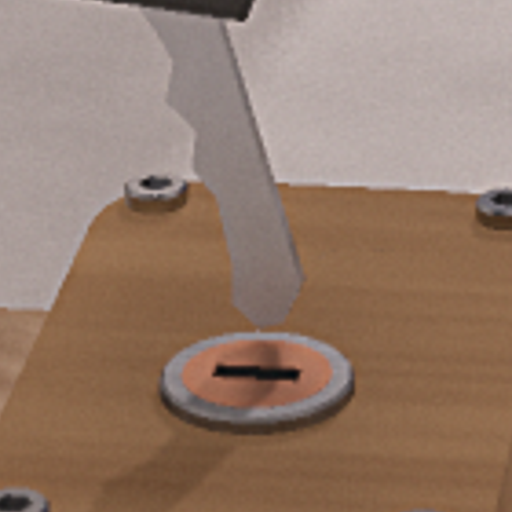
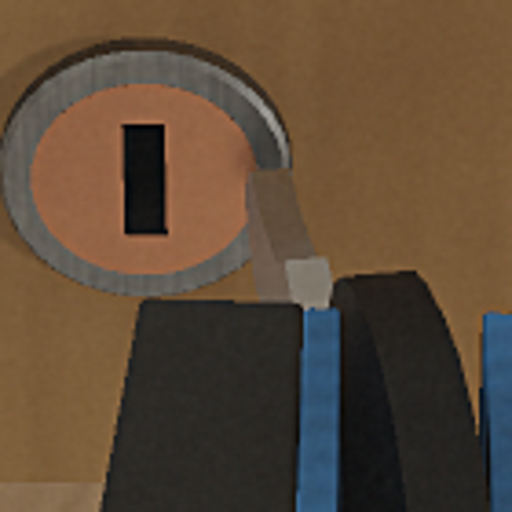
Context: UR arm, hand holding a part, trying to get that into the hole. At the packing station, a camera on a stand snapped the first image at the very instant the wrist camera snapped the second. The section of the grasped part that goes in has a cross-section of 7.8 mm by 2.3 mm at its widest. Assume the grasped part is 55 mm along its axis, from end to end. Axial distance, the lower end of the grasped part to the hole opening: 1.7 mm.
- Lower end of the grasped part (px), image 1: (273, 321)
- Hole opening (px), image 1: (256, 373)
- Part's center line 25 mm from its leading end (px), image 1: (193, 69)
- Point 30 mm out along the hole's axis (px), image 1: (249, 70)
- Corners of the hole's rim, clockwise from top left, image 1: (216, 364), (302, 369), (298, 382), (211, 377)
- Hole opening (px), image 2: (144, 180)
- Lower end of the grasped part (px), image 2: (264, 202)
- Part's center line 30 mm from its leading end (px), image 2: (351, 420)
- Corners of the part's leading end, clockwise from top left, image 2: (245, 184), (283, 181), (284, 219), (246, 222)
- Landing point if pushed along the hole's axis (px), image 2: (264, 184)
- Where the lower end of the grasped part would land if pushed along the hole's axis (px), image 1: (273, 338)

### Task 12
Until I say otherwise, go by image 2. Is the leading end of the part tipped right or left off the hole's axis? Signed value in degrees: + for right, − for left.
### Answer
-7.1

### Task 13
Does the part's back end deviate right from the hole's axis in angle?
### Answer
Yes

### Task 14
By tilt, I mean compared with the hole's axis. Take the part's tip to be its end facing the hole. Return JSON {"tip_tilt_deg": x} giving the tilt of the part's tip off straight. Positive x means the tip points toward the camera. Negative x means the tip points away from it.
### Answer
{"tip_tilt_deg": -17.7}

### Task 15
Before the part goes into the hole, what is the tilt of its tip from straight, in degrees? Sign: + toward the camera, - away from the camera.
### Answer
-17.7°

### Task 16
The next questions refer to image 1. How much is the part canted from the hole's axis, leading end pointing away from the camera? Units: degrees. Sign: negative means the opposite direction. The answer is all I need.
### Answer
-10.9

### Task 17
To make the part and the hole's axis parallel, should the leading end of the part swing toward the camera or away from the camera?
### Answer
Away
